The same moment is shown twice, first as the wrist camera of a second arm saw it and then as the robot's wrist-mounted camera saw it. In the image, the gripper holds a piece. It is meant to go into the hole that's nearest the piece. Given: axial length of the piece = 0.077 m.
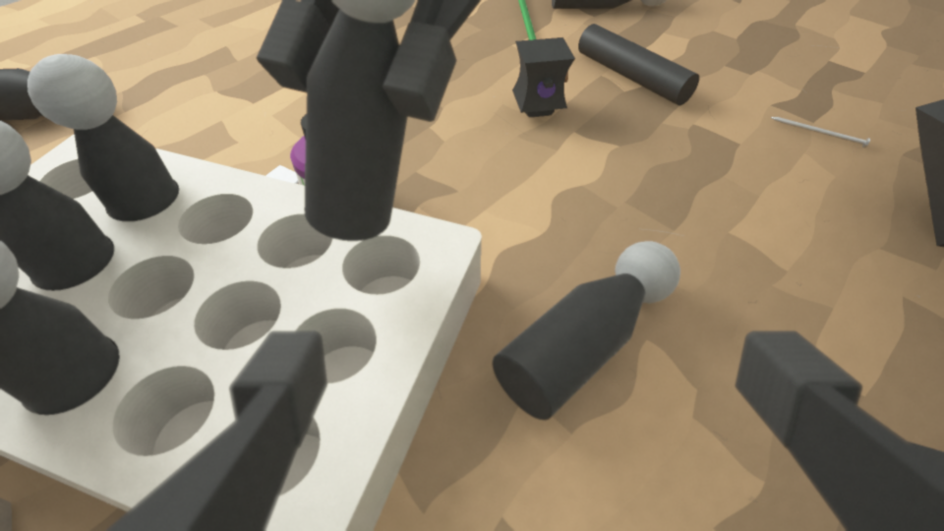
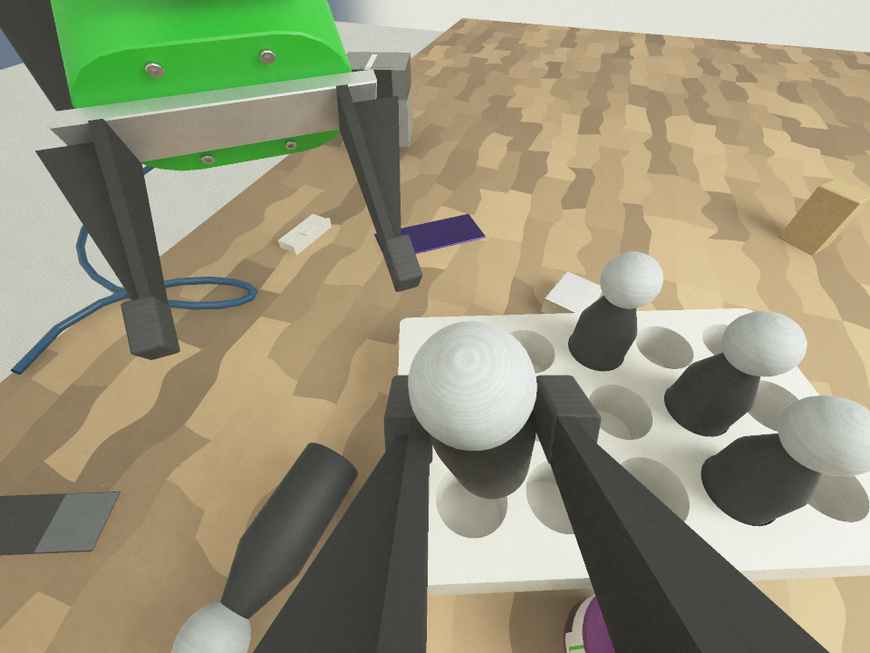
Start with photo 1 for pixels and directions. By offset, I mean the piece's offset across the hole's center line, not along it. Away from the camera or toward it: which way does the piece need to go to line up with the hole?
away
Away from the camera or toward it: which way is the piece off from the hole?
toward
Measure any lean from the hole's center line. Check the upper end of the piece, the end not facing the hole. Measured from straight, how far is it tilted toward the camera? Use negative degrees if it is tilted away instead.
-3°
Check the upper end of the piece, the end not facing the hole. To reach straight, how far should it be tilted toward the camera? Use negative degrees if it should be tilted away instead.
3°
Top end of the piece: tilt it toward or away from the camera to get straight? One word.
toward
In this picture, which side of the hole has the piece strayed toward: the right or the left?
It has strayed toward the left.
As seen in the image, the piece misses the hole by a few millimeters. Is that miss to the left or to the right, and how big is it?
To the left, 6 mm
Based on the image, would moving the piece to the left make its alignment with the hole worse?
Yes
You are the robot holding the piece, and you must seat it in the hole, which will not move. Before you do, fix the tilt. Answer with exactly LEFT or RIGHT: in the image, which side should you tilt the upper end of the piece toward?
LEFT
